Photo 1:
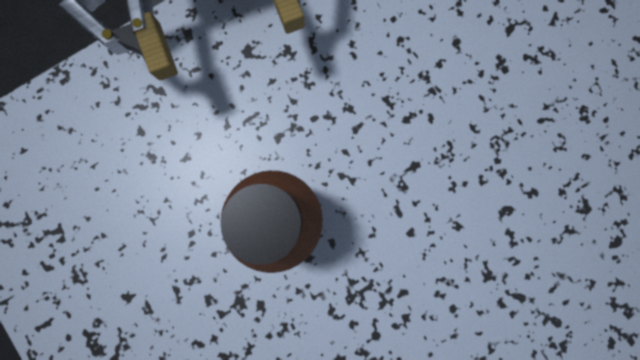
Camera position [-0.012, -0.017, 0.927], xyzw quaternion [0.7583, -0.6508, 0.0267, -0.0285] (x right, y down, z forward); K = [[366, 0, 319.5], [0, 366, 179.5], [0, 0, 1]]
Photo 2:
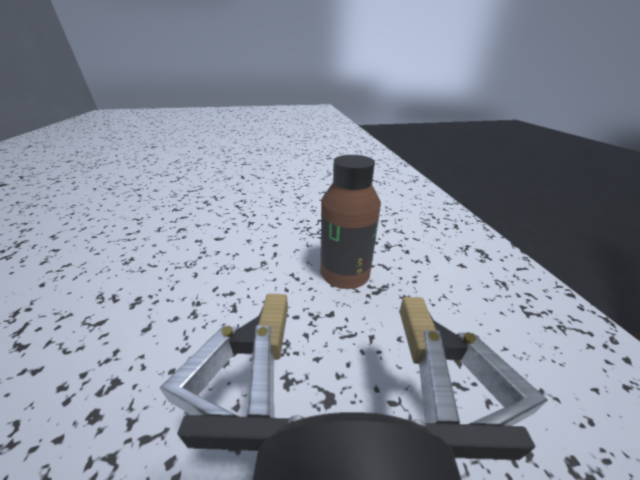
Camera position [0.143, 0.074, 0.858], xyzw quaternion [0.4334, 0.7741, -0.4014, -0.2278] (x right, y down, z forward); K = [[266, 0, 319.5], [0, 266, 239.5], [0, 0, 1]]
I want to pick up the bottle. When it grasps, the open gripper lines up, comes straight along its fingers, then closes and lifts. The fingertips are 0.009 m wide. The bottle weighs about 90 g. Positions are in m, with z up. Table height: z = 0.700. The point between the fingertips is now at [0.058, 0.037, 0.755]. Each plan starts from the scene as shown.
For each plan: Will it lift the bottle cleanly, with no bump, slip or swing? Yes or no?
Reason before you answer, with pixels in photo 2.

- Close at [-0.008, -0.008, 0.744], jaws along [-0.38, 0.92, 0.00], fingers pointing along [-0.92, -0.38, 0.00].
Open fingertips: [294, 230] and [367, 236]
Their height above the table: 0.044 m
Way in: a finger hits the bottle at [368, 238].
Answer: No

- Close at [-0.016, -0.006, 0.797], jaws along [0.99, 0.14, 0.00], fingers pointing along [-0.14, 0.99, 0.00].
Open fingertips: [325, 178] and [354, 152]
Their height above the table: 0.097 m
Way in: clear.
The fingers overlap it by 0.006 m from their tips.
They meet a corner or a slope.
That's too steep for friction to hold.
Answer: No

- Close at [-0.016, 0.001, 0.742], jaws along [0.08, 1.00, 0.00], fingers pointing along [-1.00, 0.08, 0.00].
Open fingertips: [316, 223] and [378, 247]
Their height above the table: 0.042 m
Way in: clear.
The fingers overlap it by 0.018 m from their tips.
Width at the pads: 0.042 m
Once gripped, the pads press on it about 10° from head-on.
Weight: about 90 g
Center of mass: [348, 230]
The pads can hold that.
Answer: Yes

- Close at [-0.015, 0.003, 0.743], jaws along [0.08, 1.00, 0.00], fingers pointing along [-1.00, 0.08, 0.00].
Open fingertips: [317, 223] and [380, 247]
Their height above the table: 0.043 m
Way in: clear.
The fingers overlap it by 0.016 m from their tips.
Width at the pads: 0.041 m
Once gripped, the pads press on it about 20° from head-on.
Weight: about 90 g
Center of mass: [348, 230]
The pads can hold that.
Answer: Yes
